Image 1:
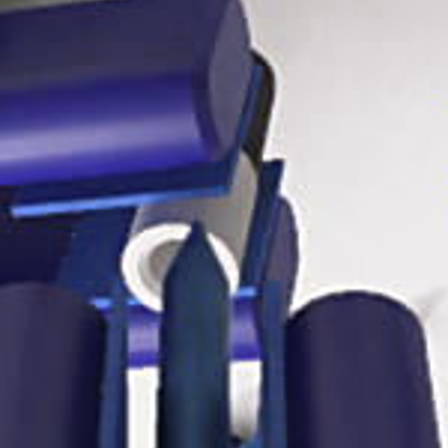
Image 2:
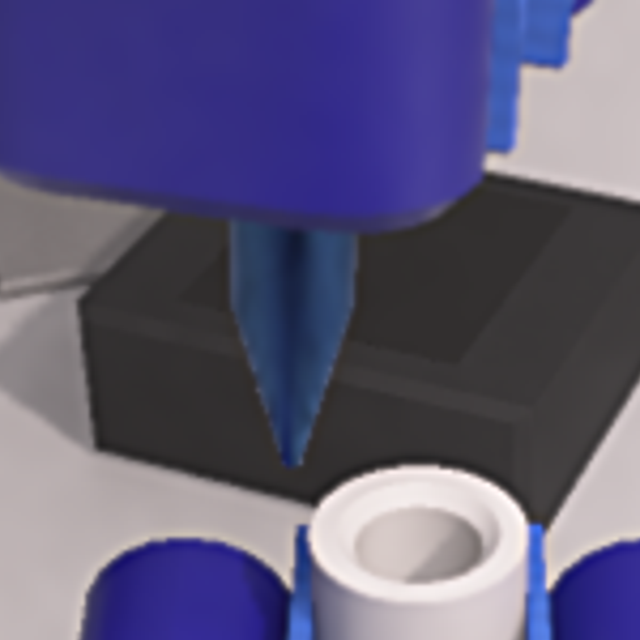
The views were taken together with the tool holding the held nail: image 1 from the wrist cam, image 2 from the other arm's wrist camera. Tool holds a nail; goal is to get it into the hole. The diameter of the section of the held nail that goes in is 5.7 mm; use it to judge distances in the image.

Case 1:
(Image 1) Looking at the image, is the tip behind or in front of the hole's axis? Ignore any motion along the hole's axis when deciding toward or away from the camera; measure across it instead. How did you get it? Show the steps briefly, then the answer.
Image 1: tip at [197, 223], hole at [180, 271]
Image 2: tip at [291, 462], hole at [418, 532]
Let g be the gap along the axis, d the offset away from image 1's camera, and s the offset to the right in image 1
s ≈ 0.4 mm
In image 1 it looks -4.3 mm out along the axis: 0.64 g + 0.77 d = -4.3
In image 2 it looks 3.3 mm out along the axis: 0.79 g - 0.26 d + 0.56 s = 3.3
Solving: g = 1.6 mm, d = -6.9 mm
So: In front
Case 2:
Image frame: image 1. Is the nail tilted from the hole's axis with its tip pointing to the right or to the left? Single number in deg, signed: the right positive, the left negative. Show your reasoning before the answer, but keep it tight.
Tip at [197, 223]
20 mm back along its center line: [194, 385]
If it were straight, that would be at [158, 381]
The difference has a component of 35.5 px to the right
At about 13.26 px/mm, that's 35.5 / 13.26 = 2.7 mm
Its rear end leans asin(2.7 / 20) = 8° that way, so its tip points to the left
So: -8
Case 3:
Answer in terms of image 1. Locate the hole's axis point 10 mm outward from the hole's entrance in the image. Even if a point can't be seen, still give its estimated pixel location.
[161, 345]
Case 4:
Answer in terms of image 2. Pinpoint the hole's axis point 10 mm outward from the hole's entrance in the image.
[418, 355]
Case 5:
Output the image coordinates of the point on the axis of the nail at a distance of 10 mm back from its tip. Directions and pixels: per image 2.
[292, 271]
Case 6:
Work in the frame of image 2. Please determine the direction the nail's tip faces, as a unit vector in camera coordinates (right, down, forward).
[-0.04, 0.85, 0.53]
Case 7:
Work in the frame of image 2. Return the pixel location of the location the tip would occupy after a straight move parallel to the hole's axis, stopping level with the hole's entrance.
[292, 489]
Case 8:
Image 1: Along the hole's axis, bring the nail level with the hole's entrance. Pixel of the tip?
[200, 212]
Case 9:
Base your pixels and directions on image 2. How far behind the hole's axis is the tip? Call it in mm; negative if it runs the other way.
3.6
